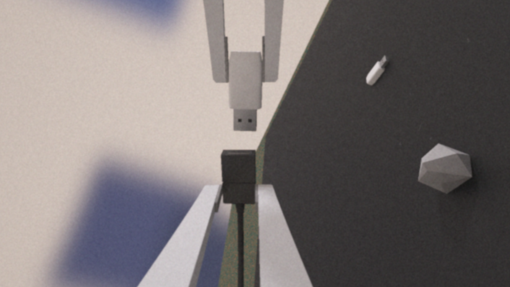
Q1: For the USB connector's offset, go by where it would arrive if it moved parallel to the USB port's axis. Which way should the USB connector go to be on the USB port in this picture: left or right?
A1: left
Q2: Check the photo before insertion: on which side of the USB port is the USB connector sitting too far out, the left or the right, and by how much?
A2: The right, 3.6 mm
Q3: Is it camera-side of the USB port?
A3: No.
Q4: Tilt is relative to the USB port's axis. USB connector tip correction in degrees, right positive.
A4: 2
